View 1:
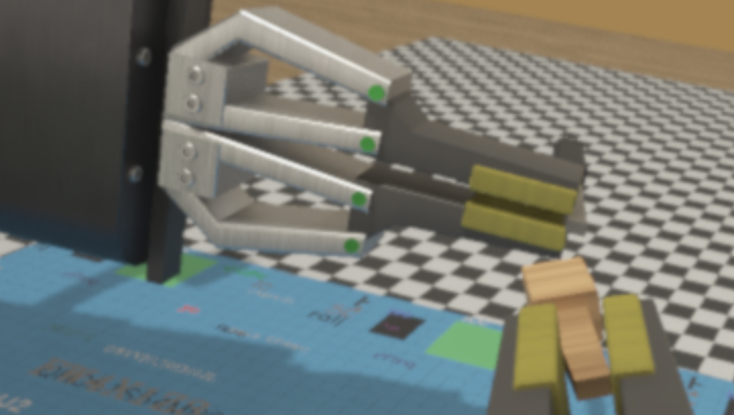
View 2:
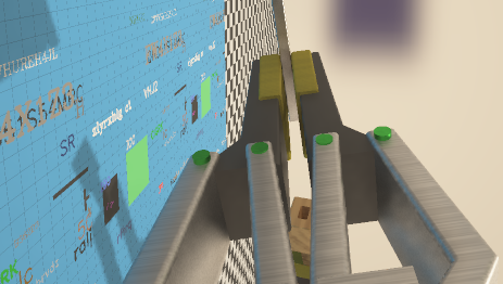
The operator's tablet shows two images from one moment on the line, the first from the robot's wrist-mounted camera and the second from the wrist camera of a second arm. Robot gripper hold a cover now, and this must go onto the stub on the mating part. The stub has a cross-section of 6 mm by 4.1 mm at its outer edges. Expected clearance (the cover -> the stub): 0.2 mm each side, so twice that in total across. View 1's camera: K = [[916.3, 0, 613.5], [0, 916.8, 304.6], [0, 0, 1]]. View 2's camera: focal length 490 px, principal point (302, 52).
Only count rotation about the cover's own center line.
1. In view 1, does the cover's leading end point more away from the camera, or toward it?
away

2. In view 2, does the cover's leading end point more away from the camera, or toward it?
toward

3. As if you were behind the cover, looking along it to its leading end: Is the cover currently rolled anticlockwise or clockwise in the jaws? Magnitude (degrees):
0°
